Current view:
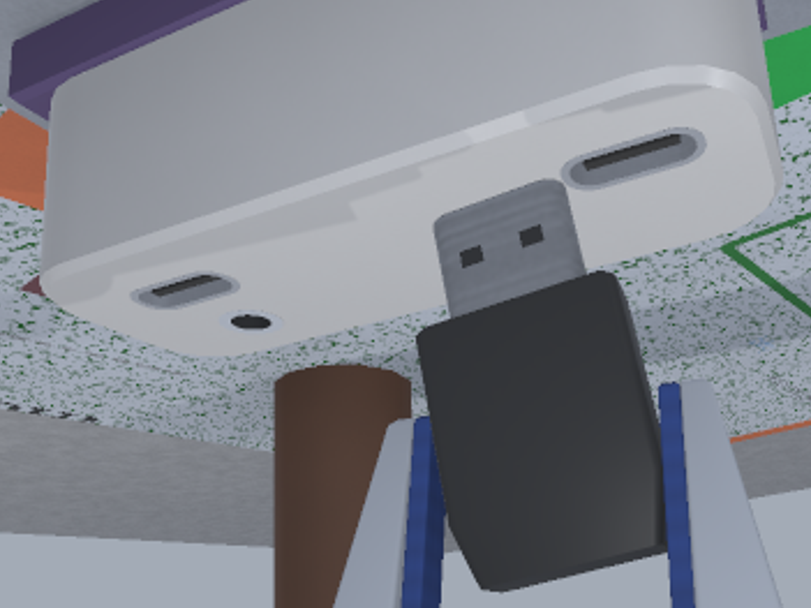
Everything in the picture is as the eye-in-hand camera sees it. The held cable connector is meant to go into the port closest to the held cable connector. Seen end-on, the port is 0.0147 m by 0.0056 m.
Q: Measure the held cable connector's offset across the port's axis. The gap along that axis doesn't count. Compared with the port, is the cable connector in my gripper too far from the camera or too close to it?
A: It's too close to the camera.

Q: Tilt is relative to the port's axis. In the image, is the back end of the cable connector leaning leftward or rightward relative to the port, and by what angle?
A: Rightward, 7.4°

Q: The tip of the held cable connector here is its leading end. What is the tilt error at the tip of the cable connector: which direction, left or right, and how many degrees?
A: Left, 7.4°

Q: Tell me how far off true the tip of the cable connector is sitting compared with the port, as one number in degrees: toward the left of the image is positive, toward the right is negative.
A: 7.4°

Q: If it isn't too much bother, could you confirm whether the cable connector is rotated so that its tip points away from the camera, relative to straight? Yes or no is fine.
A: Yes

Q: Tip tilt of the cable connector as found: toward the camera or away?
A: As found, the tip is tilted 1.9° away from the camera.

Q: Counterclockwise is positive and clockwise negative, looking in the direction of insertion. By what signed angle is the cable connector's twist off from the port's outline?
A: -6.3°

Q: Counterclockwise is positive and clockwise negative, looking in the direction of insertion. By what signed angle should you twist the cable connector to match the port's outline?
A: +6.3°

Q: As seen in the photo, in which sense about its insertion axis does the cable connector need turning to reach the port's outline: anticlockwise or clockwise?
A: anticlockwise

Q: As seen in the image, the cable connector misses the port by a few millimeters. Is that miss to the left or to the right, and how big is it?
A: To the left, 14.5 mm
